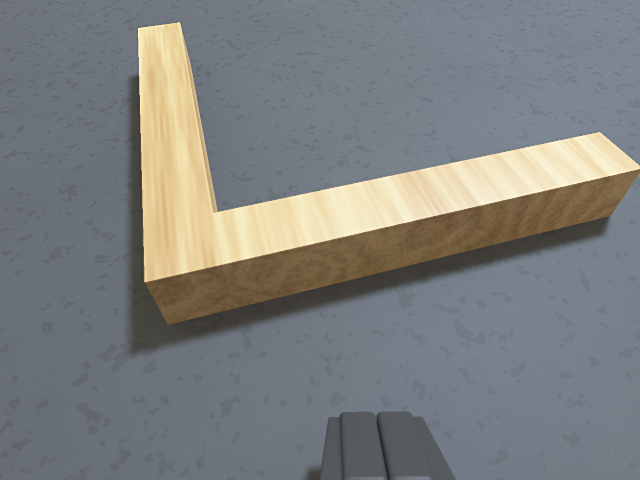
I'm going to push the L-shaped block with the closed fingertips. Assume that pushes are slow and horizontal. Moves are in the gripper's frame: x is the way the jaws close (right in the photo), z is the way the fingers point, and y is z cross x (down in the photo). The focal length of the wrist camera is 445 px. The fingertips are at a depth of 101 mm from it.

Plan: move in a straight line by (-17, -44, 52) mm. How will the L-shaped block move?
It slides along with almost no turn.
